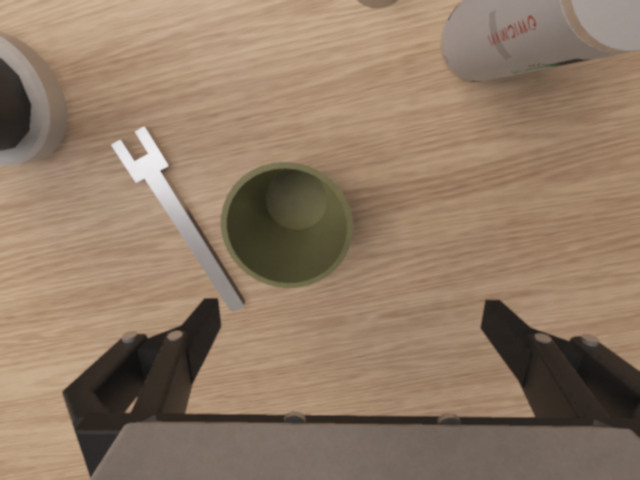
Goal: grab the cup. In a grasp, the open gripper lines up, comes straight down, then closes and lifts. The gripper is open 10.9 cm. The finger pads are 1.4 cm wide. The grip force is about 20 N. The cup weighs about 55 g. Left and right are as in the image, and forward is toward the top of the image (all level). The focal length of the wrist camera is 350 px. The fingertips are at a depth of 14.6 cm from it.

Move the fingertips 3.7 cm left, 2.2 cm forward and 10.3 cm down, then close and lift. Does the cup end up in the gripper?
Yes

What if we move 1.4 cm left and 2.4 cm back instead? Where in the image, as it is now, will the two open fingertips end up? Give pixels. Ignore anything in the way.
(194, 360) and (442, 362)

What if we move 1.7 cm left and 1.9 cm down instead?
(196, 290) and (429, 291)

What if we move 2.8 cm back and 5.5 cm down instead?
(251, 303) and (436, 304)

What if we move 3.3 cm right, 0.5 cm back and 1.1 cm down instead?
(300, 310) and (544, 311)

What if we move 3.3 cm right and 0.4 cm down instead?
(299, 308) and (556, 309)

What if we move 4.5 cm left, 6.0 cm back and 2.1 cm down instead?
(158, 387) and (361, 389)

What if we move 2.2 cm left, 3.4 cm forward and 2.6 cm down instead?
(182, 216) and (421, 216)
